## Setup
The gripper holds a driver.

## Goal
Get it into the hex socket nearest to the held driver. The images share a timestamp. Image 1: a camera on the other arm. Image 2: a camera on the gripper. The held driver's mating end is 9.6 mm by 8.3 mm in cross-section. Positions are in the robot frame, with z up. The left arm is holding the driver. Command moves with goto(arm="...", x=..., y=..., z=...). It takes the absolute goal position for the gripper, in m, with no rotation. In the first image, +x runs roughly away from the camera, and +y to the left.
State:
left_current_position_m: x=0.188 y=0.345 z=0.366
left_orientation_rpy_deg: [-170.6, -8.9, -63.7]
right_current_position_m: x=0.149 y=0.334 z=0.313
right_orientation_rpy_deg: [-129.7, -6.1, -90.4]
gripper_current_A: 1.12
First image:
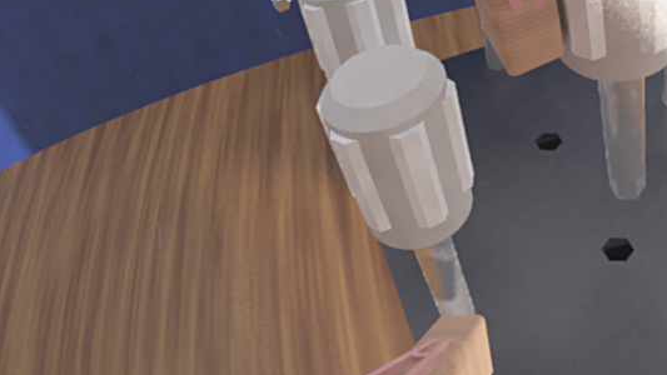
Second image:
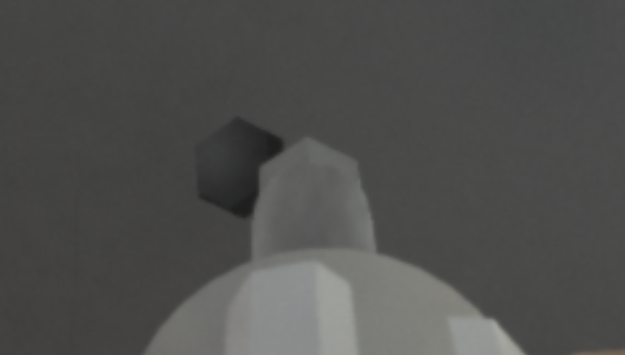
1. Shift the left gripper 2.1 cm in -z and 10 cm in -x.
goto(arm="left", x=0.088, y=0.345, z=0.345)

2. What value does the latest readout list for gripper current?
1.12 A
